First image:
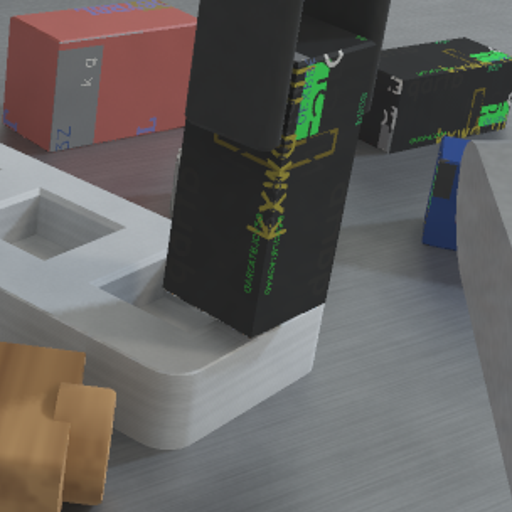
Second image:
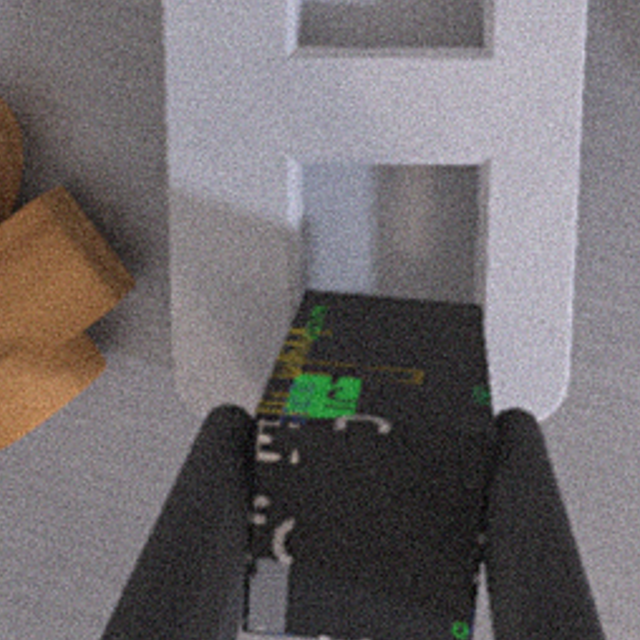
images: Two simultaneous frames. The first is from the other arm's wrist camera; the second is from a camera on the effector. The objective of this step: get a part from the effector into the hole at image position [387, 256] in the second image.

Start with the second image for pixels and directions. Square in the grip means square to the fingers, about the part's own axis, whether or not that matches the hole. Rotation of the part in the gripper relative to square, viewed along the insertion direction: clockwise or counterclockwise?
Clockwise
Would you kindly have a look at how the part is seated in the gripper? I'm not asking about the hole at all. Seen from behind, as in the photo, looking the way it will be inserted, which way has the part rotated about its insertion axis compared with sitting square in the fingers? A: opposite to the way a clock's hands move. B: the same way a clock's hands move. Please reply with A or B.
B
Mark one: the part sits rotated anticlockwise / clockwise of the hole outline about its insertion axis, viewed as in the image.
clockwise
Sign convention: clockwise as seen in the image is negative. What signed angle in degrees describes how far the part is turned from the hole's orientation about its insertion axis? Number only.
-4
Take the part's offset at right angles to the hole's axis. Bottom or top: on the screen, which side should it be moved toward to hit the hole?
top
